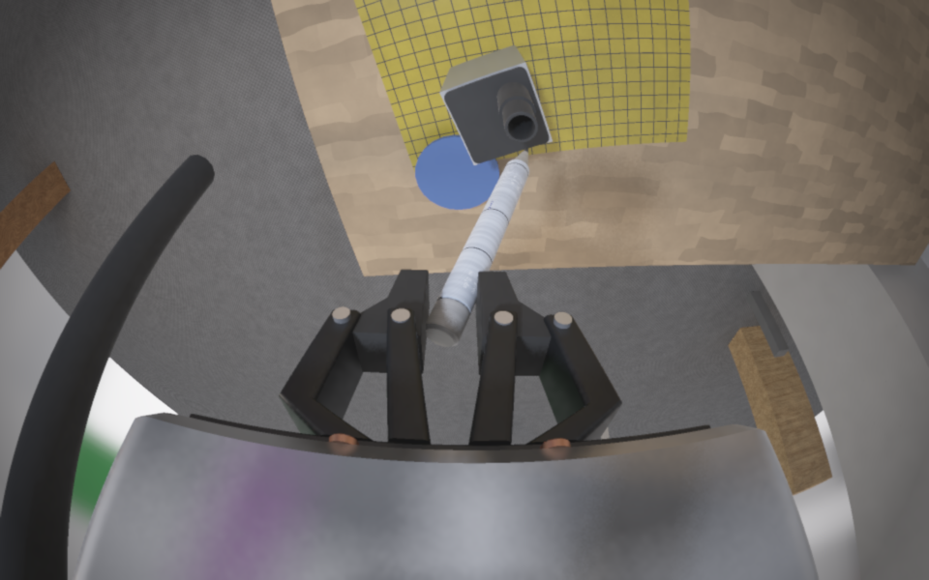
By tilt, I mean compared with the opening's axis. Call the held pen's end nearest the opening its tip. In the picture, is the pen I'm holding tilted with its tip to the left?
No

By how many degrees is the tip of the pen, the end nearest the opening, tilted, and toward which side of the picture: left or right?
18° to the right

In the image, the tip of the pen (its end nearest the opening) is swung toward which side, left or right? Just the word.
right

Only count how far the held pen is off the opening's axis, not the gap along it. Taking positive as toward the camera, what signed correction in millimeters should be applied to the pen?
+2.7 mm

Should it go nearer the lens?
Yes

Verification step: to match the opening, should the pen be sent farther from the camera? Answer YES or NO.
NO
